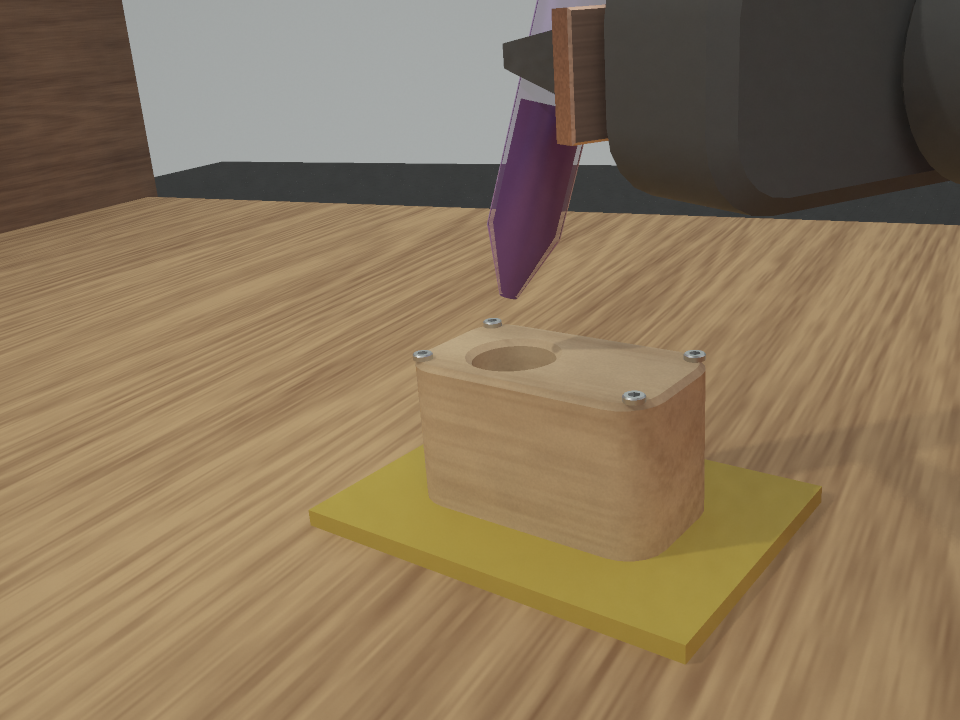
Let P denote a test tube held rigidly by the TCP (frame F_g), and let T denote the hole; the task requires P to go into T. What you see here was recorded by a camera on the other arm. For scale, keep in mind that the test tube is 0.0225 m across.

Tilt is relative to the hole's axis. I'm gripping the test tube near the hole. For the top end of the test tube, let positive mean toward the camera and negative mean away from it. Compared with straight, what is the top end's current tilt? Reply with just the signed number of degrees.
-4
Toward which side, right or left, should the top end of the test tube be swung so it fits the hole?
left
